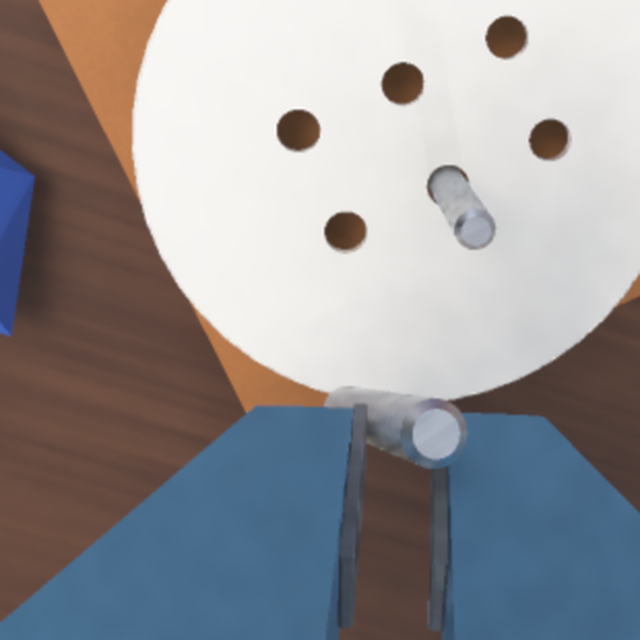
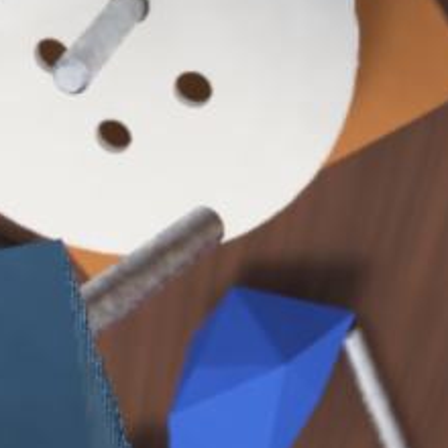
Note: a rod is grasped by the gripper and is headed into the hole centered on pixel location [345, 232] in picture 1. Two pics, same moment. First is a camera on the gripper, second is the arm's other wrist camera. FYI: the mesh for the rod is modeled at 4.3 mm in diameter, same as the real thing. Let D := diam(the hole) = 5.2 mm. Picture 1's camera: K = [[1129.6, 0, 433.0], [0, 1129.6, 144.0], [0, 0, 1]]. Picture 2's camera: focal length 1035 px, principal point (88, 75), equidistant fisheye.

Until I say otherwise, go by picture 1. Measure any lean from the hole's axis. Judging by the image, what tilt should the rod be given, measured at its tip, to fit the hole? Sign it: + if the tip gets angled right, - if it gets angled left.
9°
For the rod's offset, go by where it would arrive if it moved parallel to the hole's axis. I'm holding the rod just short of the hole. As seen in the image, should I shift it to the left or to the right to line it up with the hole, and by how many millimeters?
To the right, 2 mm
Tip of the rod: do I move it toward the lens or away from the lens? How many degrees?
Toward the lens, 19°
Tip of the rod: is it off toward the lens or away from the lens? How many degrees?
Away from the lens, 19°
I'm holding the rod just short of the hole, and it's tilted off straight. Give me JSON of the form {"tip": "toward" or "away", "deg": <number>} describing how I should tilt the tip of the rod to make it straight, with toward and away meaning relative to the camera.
{"tip": "toward", "deg": 19}
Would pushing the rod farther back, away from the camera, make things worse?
Yes
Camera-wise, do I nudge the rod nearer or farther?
nearer
